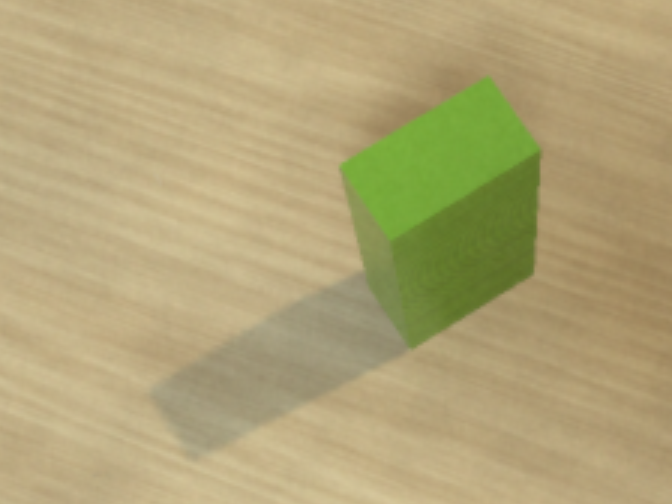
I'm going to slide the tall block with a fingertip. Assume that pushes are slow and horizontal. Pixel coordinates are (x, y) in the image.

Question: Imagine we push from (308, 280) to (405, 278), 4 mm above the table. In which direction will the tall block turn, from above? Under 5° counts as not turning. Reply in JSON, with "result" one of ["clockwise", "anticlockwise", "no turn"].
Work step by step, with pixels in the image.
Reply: In the image, it goes mostly right.
The center of mass is at (446, 225). Projected to the push's height, it's at (451, 276).
The push's line passes through the center of mass.
Pushing right, through the center of mass, slides it with almost no turn.
Answer: {"result": "no turn"}
